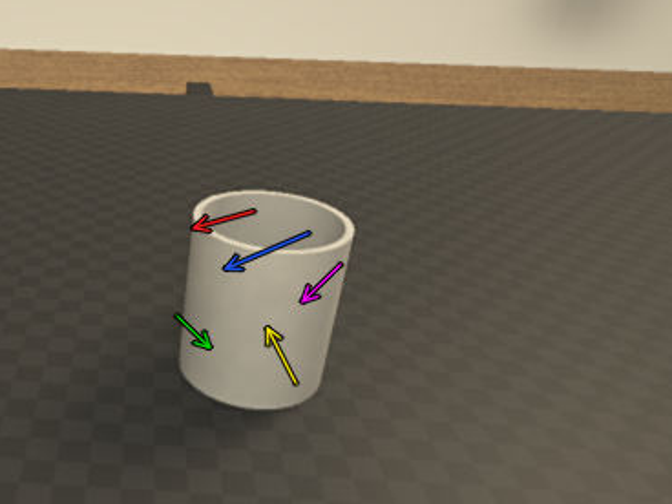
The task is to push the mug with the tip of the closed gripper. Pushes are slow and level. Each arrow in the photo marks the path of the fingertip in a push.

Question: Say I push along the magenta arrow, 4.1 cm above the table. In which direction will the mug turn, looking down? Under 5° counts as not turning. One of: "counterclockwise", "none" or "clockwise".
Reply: clockwise
